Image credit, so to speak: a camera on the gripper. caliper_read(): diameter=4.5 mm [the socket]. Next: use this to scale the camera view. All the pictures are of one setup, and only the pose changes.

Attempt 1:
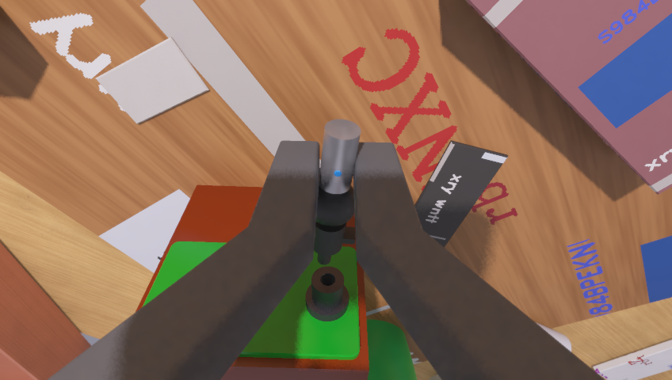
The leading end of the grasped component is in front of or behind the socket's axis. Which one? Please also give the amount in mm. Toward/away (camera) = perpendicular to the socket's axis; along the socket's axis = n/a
0.1 mm behind
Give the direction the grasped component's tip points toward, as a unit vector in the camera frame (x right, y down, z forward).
[-0.11, 0.73, 0.68]
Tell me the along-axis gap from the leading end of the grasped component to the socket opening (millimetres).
9.2

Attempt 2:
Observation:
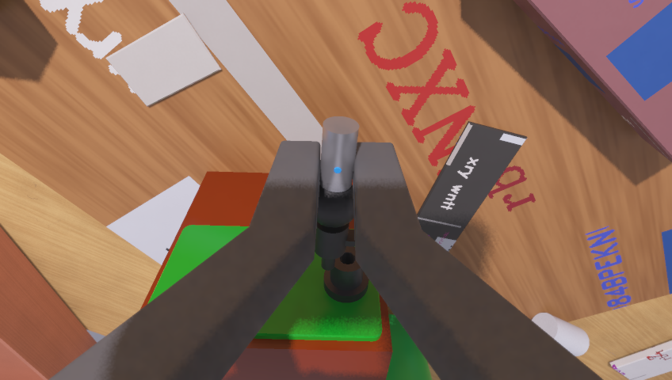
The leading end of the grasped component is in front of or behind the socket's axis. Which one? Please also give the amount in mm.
3.8 mm in front
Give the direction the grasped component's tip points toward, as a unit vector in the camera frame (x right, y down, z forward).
[-0.07, 0.78, 0.63]
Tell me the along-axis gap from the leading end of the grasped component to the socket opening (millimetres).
0.8

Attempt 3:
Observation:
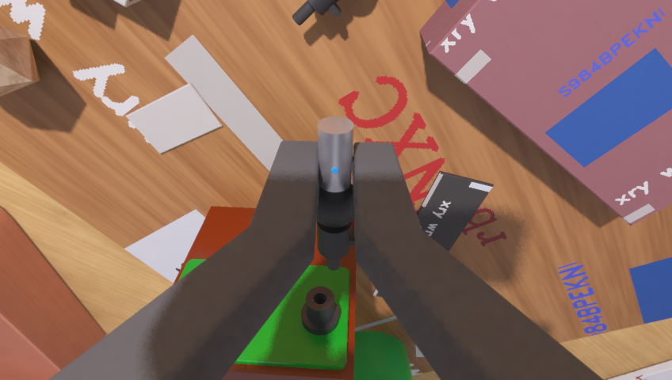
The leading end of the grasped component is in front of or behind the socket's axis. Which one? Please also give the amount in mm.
8.1 mm in front
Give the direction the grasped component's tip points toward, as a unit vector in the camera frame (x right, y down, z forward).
[-0.01, 0.78, 0.63]
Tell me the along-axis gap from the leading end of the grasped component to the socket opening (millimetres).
27.7

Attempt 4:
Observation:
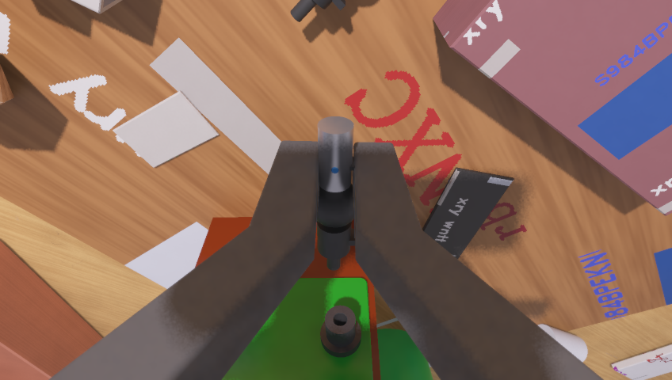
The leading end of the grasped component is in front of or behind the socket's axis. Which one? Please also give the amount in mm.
3.2 mm behind
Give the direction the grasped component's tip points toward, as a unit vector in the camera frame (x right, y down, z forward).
[-0.01, 0.78, 0.63]
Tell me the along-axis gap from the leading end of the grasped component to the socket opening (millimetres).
24.8

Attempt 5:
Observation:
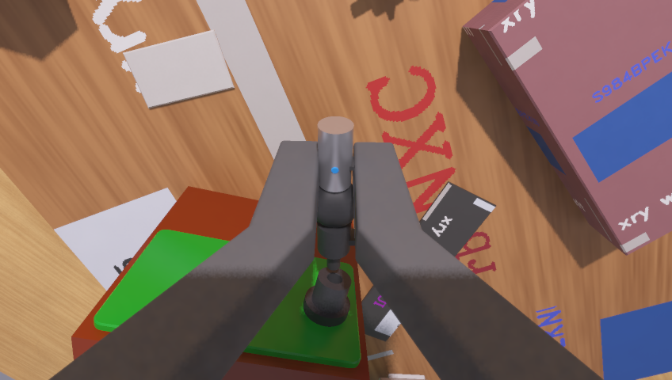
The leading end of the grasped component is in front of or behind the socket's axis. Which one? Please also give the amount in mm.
0.3 mm in front
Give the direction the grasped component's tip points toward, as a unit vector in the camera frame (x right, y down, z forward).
[-0.01, 0.78, 0.63]
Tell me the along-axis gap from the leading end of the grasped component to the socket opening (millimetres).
4.4
